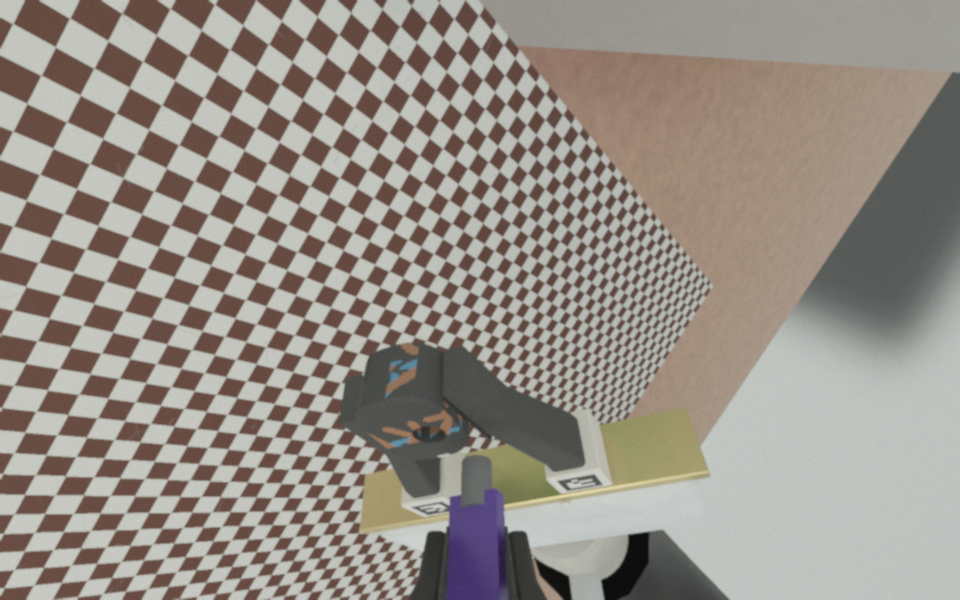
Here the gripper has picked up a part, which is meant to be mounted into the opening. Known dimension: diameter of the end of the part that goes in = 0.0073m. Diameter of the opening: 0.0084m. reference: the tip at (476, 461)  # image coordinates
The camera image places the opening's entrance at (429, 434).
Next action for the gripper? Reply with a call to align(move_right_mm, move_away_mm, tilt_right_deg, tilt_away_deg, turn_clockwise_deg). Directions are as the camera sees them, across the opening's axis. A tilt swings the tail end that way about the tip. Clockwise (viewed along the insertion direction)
align(-11.7, -3.6, 0, 0, 0)
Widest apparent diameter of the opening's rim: 34 px
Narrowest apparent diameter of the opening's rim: 16 px
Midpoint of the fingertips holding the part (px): (476, 546)
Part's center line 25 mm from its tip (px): (476, 579)
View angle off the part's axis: 65°
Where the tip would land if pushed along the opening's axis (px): (476, 442)
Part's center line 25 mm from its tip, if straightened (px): (476, 579)
